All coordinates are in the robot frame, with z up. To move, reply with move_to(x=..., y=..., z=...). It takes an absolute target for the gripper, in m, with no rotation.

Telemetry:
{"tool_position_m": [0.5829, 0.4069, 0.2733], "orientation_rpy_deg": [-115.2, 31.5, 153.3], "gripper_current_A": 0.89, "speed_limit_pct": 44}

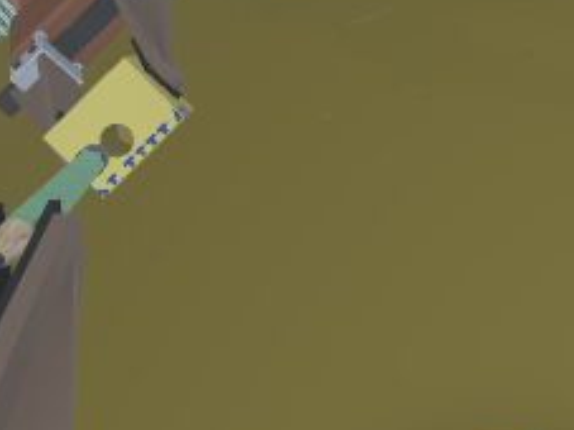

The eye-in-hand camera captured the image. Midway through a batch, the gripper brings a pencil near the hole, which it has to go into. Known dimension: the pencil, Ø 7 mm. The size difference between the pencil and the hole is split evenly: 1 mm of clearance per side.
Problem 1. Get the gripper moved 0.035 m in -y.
move_to(x=0.5829, y=0.3719, z=0.2733)
